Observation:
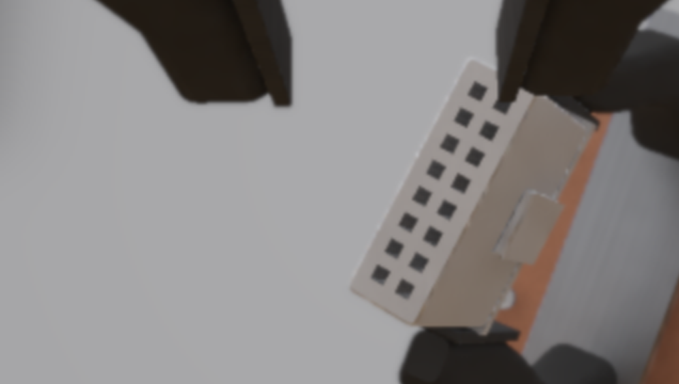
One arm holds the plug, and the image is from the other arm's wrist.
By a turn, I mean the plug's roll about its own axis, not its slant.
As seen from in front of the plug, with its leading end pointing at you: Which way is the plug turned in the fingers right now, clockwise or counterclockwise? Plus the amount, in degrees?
7° clockwise
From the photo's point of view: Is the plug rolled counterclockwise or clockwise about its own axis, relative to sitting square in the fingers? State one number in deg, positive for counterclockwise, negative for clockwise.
-7
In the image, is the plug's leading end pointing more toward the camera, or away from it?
toward
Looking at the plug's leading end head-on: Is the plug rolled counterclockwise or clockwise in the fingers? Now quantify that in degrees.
7° clockwise
